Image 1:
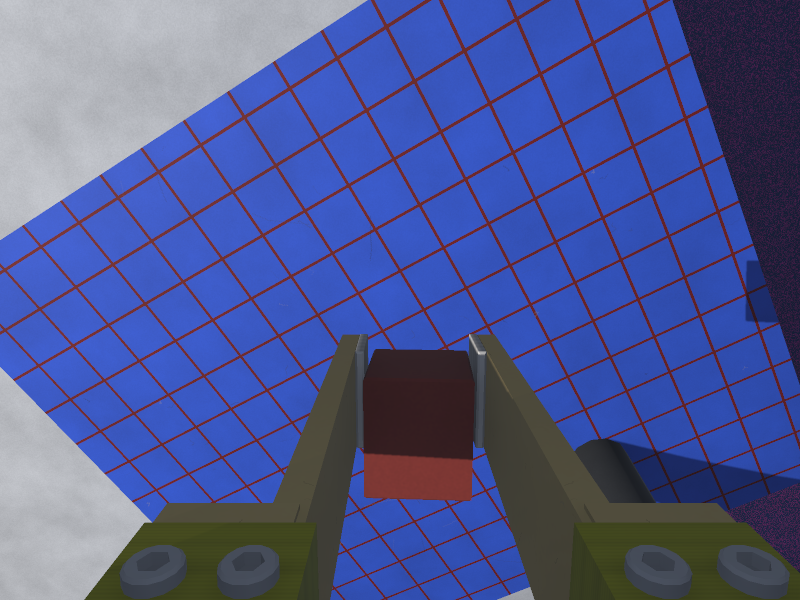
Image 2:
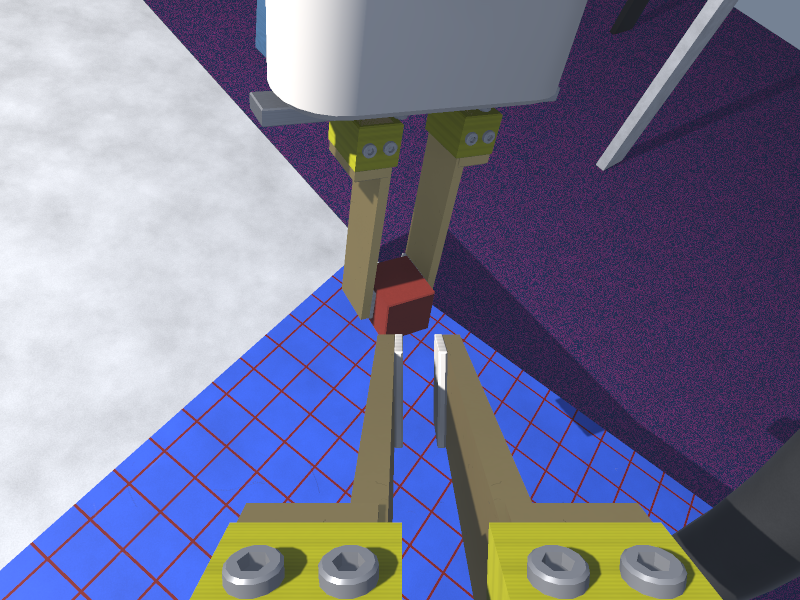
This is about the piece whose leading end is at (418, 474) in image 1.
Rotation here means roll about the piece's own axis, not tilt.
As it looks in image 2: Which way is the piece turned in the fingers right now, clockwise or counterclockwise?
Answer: Counterclockwise
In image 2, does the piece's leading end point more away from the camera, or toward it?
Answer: Toward
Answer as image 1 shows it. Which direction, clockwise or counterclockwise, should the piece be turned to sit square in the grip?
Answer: Counterclockwise
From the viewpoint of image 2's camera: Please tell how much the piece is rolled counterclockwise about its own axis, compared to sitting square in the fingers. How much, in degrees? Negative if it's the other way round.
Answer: 3
